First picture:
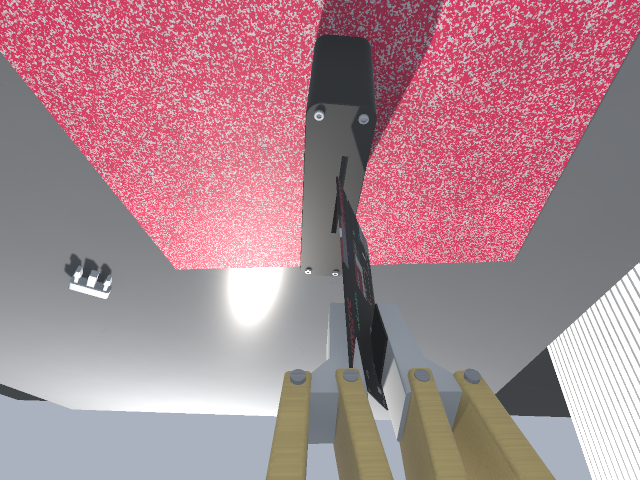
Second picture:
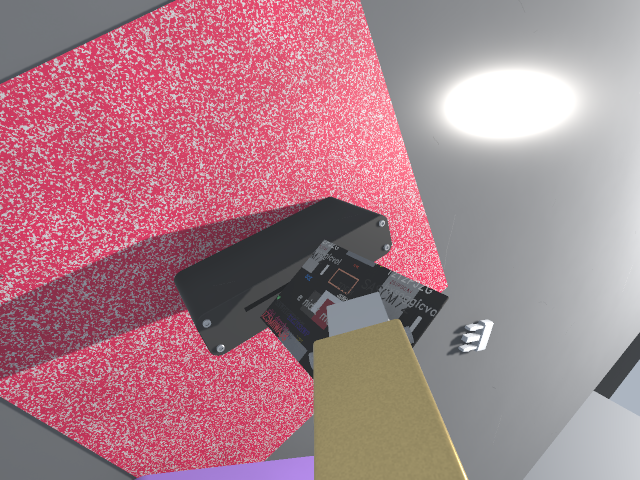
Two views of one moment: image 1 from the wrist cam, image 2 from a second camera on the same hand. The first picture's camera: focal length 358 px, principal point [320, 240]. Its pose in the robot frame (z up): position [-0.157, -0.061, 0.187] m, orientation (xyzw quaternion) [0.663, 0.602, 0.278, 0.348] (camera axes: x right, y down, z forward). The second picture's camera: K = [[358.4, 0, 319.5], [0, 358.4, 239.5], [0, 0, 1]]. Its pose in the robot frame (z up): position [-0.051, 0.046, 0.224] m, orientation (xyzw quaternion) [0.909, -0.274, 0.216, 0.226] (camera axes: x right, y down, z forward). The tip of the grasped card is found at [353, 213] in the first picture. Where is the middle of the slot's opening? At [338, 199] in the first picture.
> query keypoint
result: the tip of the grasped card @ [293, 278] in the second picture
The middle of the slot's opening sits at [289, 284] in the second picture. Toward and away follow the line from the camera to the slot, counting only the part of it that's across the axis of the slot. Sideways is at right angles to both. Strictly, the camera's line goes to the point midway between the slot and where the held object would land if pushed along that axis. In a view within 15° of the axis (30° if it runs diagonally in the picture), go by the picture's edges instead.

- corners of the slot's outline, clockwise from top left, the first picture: [342, 156], [348, 156], [336, 233], [331, 232]
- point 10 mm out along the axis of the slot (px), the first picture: [338, 214]
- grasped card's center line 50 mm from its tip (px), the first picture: [362, 304]
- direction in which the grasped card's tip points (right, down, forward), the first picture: [-0.02, -0.80, 0.60]
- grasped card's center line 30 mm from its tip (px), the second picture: [321, 298]
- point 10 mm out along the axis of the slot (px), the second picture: [297, 291]
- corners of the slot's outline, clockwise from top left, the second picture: [244, 308], [328, 259], [329, 263], [246, 312]
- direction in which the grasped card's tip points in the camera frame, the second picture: [-0.50, -0.23, 0.84]
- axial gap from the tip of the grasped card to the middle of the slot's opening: 8 mm
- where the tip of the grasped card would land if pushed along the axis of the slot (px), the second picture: [286, 272]
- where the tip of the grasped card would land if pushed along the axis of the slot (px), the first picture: [353, 202]
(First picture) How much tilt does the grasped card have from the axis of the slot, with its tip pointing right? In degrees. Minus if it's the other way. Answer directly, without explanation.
-4.1
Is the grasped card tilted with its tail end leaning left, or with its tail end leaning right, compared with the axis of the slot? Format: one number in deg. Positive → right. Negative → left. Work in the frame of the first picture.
+4.1
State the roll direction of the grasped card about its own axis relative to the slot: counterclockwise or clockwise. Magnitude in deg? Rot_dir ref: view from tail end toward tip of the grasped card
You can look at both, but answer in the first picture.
counterclockwise, 23.8°
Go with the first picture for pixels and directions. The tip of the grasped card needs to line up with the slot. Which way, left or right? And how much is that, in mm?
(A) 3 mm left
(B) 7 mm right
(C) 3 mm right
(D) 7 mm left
D
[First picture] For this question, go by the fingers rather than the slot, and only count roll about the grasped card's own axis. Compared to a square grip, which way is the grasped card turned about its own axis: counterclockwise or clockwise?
counterclockwise
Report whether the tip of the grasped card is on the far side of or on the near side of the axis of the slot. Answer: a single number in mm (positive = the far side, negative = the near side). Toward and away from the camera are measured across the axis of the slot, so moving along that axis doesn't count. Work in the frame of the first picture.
+2
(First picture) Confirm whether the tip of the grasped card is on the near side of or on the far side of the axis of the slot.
far side
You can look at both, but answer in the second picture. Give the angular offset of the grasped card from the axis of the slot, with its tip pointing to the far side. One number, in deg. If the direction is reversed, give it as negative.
+3.7
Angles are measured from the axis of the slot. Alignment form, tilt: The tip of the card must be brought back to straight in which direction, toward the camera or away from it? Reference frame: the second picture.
The tip must be brought back 3.7° toward the camera.
